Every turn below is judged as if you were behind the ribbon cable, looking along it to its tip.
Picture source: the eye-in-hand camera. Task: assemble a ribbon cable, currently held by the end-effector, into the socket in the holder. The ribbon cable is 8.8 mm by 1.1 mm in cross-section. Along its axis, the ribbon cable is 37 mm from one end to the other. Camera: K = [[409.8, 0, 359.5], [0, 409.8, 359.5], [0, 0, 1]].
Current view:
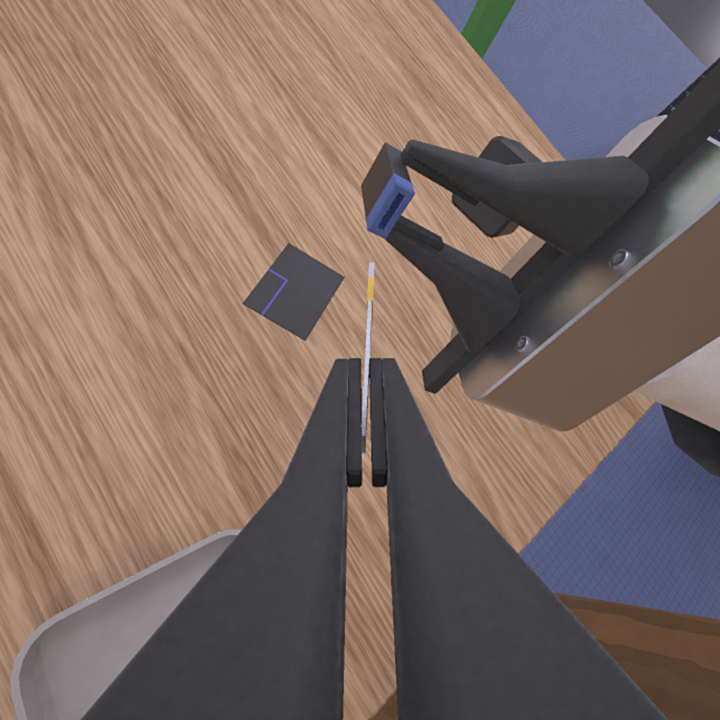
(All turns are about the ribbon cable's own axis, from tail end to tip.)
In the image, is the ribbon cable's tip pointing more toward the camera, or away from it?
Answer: Away
